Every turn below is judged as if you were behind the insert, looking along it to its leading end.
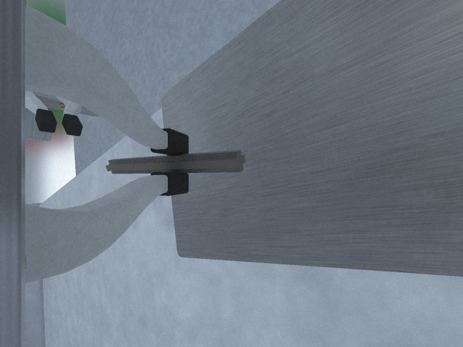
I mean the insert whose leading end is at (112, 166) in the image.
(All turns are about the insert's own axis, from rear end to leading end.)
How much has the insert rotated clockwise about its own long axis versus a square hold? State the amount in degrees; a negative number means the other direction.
-17
